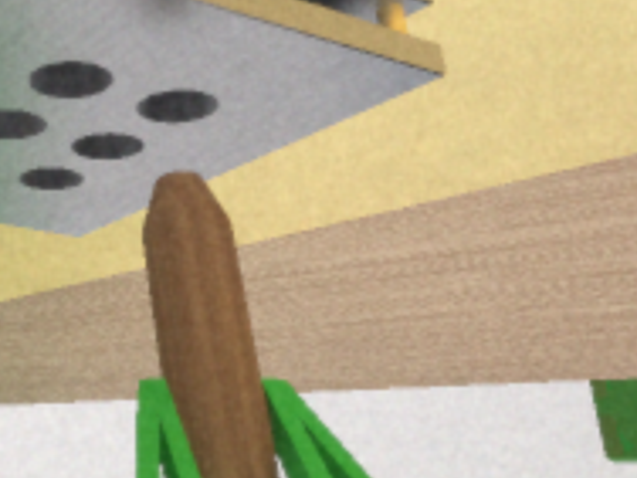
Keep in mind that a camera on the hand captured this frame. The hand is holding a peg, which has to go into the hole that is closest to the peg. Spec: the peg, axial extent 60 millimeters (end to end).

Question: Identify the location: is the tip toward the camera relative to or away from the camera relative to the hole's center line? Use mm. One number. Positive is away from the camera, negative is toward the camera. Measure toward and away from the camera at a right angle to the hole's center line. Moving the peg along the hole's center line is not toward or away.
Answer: -9.0
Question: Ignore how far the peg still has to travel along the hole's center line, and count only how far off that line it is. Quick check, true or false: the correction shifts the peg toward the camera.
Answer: False
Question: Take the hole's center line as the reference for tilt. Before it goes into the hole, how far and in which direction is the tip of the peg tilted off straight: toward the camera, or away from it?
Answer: 6° away from the camera
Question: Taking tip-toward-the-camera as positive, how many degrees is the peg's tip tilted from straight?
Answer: -6 degrees
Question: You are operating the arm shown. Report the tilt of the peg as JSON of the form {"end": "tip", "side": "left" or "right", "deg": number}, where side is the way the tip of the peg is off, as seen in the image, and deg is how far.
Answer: {"end": "tip", "side": "left", "deg": 6}
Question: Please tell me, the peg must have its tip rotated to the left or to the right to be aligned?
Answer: To the right.
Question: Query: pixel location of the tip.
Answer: (178, 181)
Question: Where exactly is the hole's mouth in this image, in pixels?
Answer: (177, 107)
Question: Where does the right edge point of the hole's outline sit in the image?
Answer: (219, 104)
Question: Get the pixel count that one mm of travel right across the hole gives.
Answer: 4.9
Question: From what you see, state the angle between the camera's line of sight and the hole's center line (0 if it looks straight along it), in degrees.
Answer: 66°
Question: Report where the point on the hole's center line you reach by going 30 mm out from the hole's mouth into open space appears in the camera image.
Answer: (184, 245)
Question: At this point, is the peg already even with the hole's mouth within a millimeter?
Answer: no
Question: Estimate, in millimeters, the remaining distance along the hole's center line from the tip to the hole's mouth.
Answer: 19.6 mm
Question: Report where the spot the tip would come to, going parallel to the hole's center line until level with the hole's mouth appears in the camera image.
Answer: (173, 89)
